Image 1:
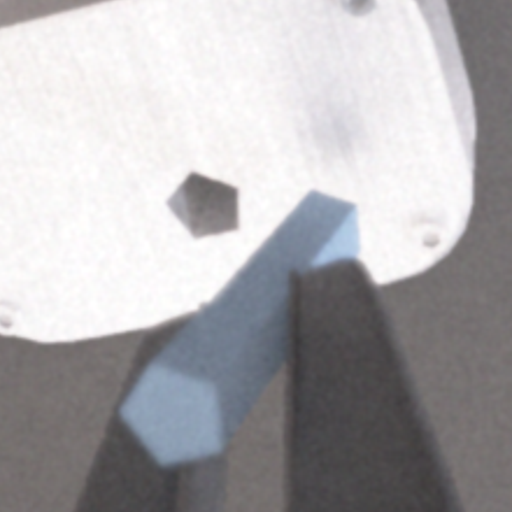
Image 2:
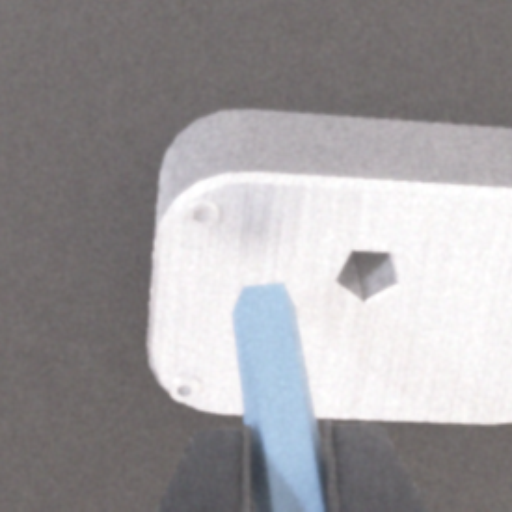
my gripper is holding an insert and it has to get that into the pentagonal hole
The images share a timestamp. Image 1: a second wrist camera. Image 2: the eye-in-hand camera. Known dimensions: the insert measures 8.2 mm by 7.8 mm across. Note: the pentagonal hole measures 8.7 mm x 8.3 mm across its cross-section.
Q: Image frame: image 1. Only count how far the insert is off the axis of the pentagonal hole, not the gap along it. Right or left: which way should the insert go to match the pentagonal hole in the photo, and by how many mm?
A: Left, 13 mm
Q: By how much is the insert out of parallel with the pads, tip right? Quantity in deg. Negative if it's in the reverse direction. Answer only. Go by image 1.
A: 6.2
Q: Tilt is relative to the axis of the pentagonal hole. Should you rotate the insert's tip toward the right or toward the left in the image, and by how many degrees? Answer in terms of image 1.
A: Toward the left, 11.4°
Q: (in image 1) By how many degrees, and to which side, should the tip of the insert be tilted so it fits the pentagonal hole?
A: 11.4° to the left
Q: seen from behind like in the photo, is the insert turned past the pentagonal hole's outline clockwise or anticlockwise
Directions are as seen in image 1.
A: anticlockwise
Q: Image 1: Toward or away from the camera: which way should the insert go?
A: Away from the camera
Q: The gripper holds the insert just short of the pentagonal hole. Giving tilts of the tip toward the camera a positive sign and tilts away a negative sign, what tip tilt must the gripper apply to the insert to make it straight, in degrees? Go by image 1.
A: +8.1°
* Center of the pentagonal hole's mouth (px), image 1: (204, 207)
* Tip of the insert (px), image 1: (326, 227)
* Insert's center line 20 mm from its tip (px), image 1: (267, 300)
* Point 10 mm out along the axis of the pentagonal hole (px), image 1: (186, 255)
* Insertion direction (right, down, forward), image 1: [0.17, -0.46, 0.87]
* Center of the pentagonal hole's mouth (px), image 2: (368, 275)
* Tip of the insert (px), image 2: (263, 302)
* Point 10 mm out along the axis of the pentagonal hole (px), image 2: (378, 321)
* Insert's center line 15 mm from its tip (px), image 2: (278, 402)
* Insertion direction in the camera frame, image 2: [-0.09, -0.41, 0.91]
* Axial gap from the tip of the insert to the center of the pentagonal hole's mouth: 8 mm
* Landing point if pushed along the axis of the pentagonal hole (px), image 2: (260, 264)
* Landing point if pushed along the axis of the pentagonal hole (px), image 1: (335, 187)
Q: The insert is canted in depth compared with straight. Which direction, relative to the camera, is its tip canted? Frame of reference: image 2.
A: Toward the camera
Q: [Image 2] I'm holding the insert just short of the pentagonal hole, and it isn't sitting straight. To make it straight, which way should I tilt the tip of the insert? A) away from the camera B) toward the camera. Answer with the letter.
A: A
